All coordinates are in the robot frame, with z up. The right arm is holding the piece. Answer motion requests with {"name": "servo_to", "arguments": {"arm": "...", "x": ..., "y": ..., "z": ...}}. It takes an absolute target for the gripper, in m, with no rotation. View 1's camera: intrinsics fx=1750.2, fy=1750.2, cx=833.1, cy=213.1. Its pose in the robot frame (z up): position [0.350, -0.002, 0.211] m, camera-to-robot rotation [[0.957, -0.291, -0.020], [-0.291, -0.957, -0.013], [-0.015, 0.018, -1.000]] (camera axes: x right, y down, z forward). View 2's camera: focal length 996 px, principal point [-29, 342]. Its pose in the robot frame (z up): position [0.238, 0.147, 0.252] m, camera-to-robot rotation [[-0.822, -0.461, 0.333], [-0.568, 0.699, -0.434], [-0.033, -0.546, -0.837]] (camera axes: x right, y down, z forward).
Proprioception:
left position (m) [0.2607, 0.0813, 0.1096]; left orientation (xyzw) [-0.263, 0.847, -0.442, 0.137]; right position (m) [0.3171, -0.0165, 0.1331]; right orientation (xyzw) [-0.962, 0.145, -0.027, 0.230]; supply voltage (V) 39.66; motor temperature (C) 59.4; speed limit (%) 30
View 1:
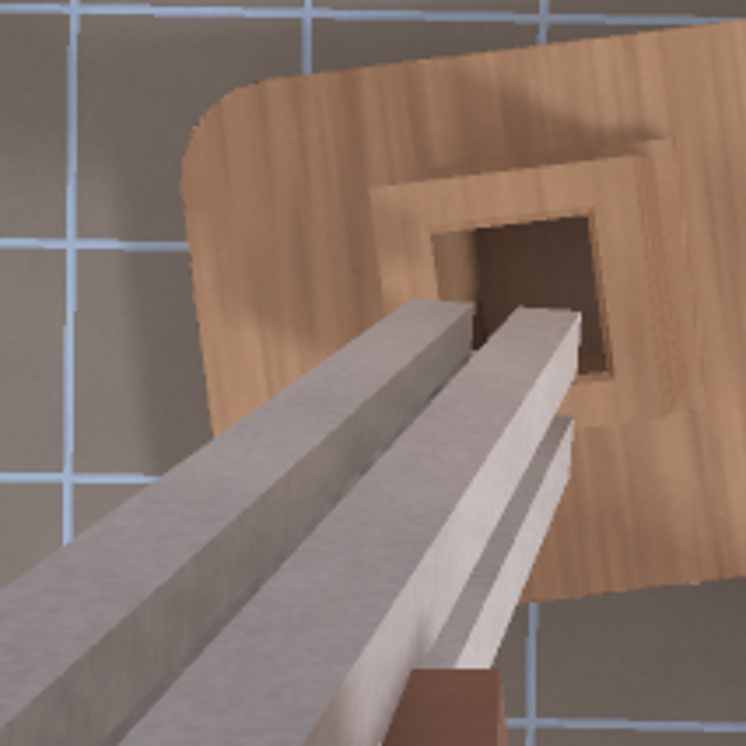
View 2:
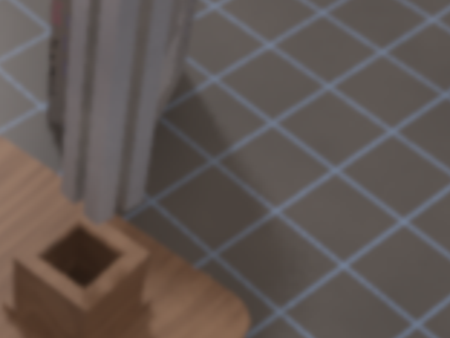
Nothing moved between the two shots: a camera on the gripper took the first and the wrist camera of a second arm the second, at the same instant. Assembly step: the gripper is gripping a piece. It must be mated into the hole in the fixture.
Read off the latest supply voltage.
39.66 V
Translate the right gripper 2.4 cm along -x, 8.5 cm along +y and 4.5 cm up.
{"name": "servo_to", "arguments": {"arm": "right", "x": 0.2931, "y": 0.0685, "z": 0.1781}}
